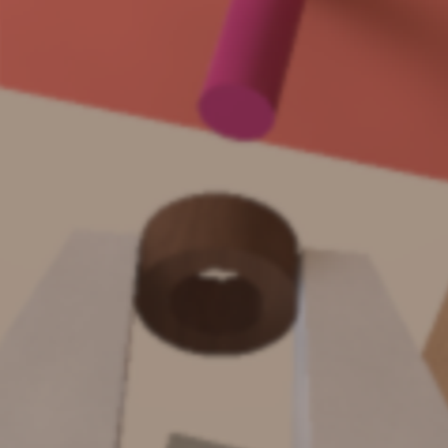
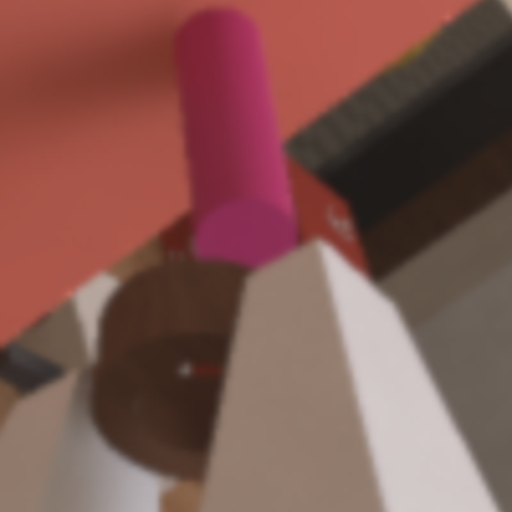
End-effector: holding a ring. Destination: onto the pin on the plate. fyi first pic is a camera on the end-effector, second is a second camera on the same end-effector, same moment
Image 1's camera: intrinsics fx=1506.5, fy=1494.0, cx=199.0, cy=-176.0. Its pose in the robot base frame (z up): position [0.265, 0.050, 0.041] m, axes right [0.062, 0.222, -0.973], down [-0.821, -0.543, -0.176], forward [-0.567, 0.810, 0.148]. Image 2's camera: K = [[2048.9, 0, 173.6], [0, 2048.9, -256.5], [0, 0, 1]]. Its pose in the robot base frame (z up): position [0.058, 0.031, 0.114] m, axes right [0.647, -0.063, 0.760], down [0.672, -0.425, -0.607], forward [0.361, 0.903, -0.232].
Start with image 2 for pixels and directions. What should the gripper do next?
Swing the ring's rear end 7 deg right and 7 deg to the near side, pivoting on its leading end. Move the ring 4.1 mm right and 3.4 mm to the far side. Then push it straight on.

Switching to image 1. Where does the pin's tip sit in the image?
(236, 113)

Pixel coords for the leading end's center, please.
(219, 246)

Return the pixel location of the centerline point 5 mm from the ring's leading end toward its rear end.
(217, 285)

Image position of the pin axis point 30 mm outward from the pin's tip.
(168, 343)

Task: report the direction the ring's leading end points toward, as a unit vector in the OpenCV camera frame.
[0.05, -0.54, 0.84]

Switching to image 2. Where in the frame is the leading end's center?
(205, 331)

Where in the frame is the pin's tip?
(246, 241)

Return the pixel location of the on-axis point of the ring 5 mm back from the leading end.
(202, 385)

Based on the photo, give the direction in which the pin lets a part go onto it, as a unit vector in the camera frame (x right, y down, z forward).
[-0.06, -0.42, 0.90]

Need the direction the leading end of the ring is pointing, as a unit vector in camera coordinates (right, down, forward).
[0.05, -0.54, 0.84]

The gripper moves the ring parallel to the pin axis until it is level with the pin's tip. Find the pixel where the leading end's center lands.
(192, 214)

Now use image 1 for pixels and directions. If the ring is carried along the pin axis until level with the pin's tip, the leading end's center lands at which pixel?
(246, 149)
